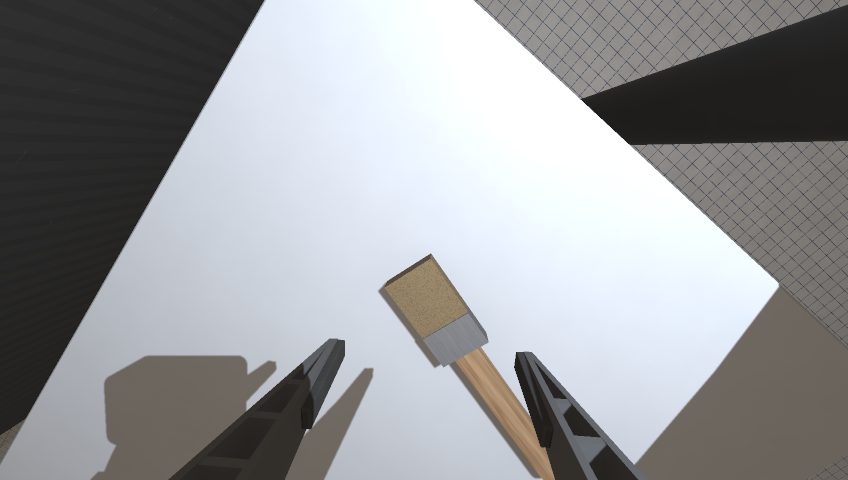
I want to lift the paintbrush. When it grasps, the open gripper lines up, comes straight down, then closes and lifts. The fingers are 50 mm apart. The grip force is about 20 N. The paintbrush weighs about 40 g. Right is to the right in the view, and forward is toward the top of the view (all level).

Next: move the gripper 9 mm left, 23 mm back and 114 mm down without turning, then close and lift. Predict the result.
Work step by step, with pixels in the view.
Open fingertips: (382, 278) and (461, 283)
Their height above the table: 18 mm
Way in: clear.
Between the pads: nothing. They close 6 mm short of it.
Answer: The fingers miss it, and close on air.
